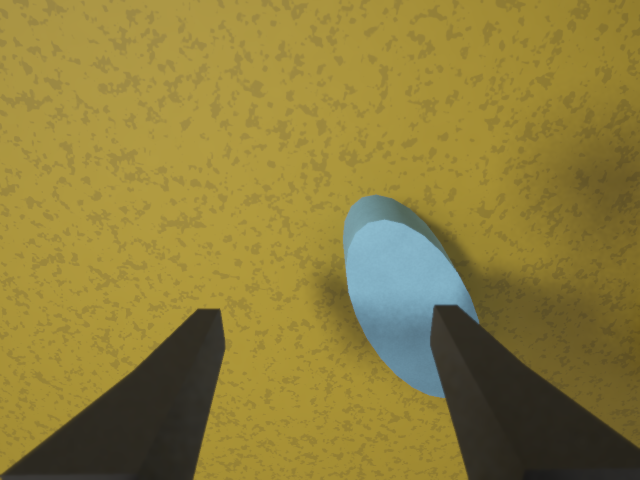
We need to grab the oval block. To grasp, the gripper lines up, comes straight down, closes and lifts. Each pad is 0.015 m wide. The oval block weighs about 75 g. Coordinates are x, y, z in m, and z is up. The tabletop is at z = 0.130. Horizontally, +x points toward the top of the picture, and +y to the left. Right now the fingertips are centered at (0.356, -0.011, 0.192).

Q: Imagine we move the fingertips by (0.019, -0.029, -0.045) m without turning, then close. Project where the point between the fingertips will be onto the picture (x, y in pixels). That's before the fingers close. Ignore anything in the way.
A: (403, 210)

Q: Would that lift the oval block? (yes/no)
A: no
